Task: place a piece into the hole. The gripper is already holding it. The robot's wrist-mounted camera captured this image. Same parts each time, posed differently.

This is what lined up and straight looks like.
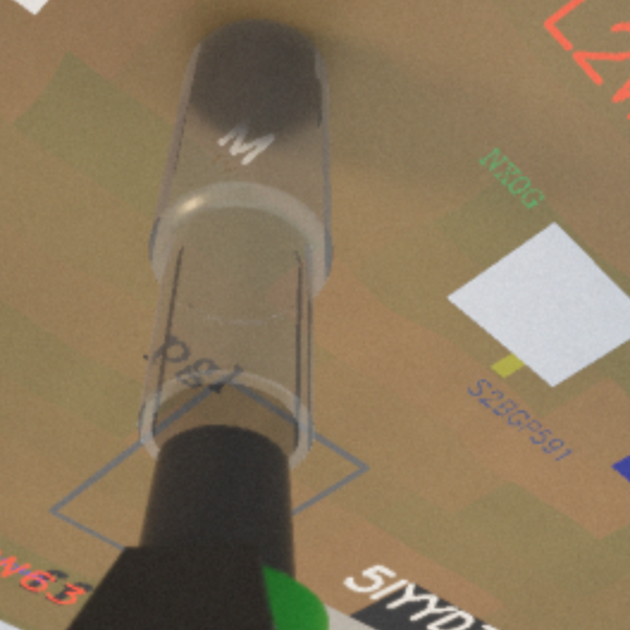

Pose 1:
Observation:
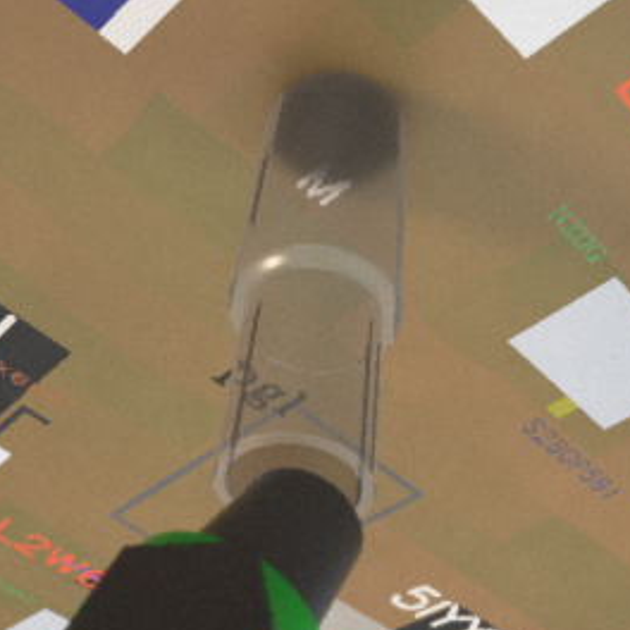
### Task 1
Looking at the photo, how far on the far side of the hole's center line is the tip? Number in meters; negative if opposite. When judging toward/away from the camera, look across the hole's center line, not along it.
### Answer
-0.0062
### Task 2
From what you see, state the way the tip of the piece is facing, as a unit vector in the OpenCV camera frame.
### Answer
[0.42, -0.43, 0.80]
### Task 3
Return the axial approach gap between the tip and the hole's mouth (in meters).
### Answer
0.0115

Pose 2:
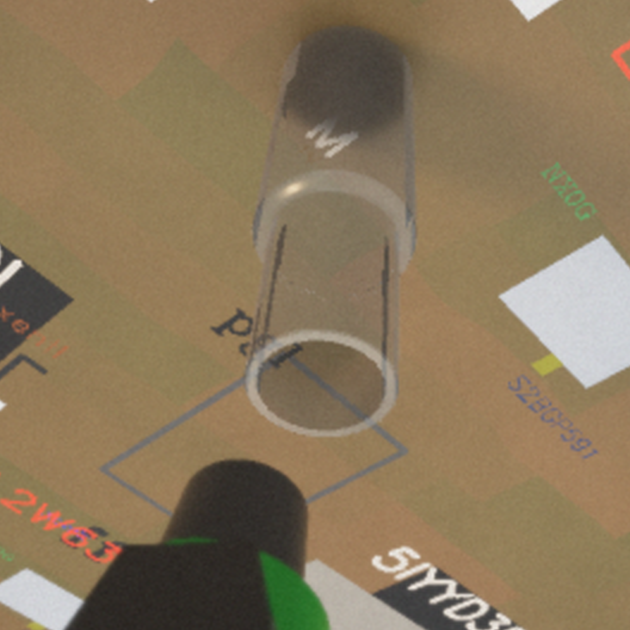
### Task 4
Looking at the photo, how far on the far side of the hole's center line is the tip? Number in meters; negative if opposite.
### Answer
-0.0009
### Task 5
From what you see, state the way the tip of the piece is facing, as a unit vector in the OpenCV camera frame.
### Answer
[0.09, -0.49, 0.87]
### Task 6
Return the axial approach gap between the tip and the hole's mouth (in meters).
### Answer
0.0299
